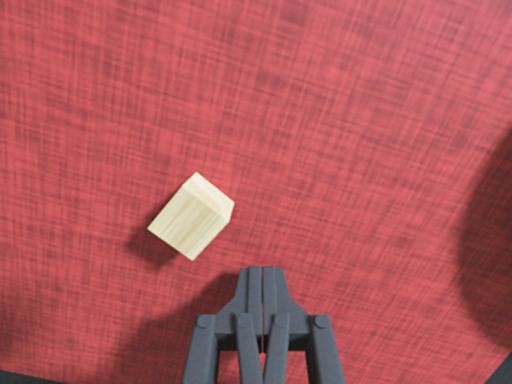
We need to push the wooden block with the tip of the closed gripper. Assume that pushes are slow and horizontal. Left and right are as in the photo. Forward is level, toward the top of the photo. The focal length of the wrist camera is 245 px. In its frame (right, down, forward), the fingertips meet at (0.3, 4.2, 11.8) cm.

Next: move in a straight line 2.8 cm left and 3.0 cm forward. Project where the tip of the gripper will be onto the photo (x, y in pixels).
(199, 222)

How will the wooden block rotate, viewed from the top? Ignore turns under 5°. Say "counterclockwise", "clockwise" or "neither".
clockwise
